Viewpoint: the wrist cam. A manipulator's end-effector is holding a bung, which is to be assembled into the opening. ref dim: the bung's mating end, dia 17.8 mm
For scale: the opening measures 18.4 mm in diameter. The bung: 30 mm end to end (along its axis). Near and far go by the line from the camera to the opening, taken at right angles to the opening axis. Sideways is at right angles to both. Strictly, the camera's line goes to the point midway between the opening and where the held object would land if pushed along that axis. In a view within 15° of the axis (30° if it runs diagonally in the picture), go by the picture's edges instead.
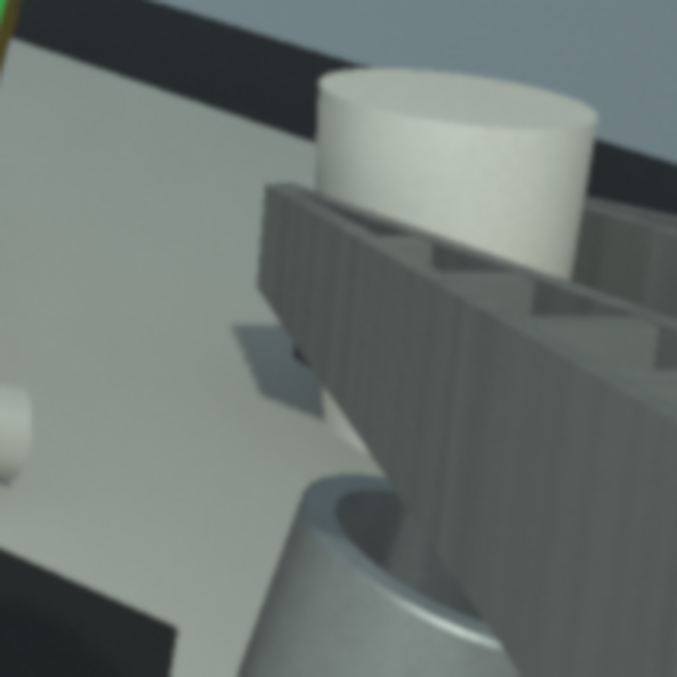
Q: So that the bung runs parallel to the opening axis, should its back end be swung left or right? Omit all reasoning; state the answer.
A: right
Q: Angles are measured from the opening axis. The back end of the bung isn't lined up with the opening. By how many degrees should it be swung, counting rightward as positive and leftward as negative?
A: +12°
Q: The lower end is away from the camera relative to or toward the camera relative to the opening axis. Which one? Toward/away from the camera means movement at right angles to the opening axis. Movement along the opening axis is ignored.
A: toward
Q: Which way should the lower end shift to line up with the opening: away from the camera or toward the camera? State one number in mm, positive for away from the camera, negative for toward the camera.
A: 6
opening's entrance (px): (452, 556)
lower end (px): (418, 435)
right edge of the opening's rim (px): (578, 615)
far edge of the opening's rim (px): (467, 514)
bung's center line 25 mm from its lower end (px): (447, 151)
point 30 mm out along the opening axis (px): (574, 253)
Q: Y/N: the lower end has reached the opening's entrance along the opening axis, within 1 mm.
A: no
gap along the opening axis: 12 mm
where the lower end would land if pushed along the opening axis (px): (373, 552)
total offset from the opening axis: 8 mm
